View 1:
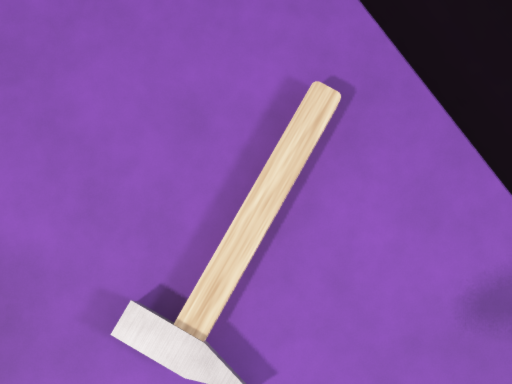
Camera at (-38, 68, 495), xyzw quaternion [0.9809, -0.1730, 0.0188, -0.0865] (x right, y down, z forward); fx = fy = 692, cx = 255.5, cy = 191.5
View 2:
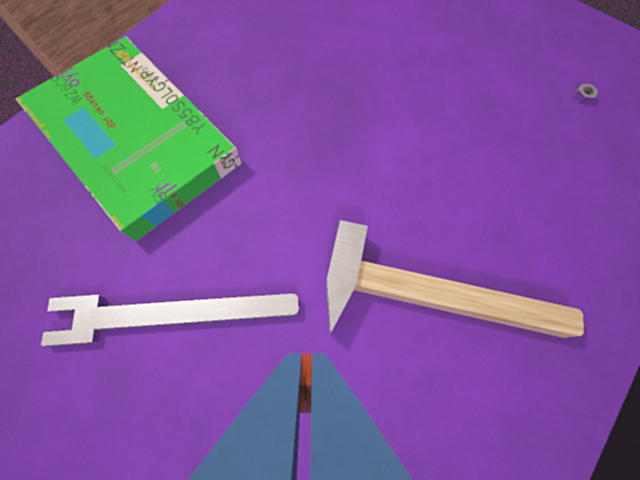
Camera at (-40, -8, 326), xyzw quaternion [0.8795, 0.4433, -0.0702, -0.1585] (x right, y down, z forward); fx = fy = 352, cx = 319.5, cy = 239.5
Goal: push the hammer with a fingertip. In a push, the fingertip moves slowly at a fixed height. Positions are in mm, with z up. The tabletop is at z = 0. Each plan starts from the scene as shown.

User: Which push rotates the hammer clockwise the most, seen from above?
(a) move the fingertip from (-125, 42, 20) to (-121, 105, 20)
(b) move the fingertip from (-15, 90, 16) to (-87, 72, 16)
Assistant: (a)

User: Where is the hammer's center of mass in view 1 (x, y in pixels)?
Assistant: (185, 330)

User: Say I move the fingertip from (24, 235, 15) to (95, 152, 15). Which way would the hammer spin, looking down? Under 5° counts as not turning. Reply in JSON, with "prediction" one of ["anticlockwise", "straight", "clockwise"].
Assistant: {"prediction": "clockwise"}

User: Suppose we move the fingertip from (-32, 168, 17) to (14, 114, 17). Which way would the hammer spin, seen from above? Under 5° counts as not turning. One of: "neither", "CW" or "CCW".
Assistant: CW

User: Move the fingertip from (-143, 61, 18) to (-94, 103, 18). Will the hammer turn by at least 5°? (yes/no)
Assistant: yes
